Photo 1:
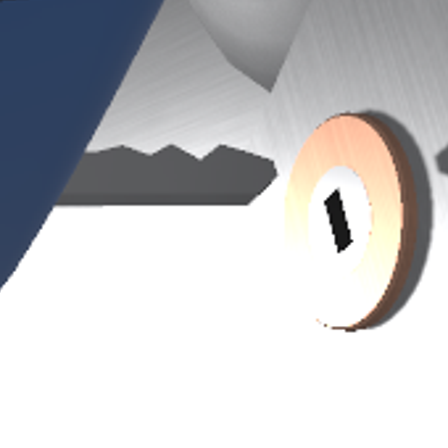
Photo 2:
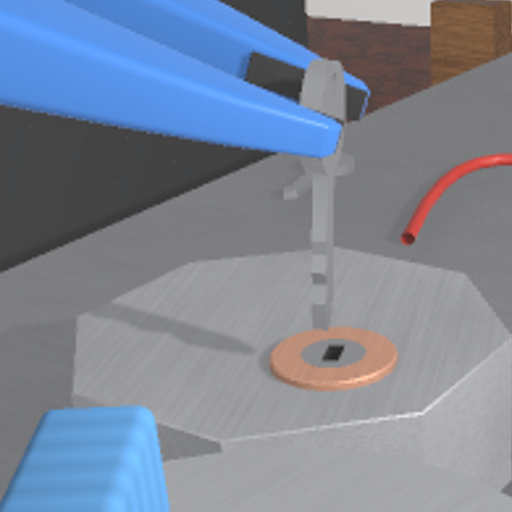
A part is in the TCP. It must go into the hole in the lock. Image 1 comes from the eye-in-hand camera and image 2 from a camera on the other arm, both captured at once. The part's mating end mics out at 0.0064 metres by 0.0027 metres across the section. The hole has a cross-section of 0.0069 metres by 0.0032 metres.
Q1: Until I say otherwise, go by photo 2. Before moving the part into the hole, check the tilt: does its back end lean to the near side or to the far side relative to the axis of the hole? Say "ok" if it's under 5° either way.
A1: ok

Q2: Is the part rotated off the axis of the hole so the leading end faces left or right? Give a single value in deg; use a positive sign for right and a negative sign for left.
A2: -4

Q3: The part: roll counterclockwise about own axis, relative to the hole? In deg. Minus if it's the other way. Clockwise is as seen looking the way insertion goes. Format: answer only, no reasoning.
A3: 0

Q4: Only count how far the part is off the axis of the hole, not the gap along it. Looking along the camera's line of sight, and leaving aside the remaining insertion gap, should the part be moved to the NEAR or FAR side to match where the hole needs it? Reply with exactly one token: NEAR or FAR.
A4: FAR

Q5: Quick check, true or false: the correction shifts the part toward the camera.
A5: False
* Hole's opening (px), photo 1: [338, 221]
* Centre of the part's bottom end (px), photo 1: [270, 174]
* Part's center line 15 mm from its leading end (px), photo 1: [146, 174]
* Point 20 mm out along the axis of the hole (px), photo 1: [177, 212]
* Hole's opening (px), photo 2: [333, 353]
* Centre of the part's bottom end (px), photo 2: [321, 327]
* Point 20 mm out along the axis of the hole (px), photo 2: [327, 255]
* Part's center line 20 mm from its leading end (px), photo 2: [322, 224]
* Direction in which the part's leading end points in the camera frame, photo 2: [-0.05, 0.92, 0.38]
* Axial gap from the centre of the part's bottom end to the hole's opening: 7.7 mm
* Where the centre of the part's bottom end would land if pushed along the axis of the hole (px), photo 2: [323, 365]
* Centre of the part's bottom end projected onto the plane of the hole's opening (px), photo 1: [330, 177]
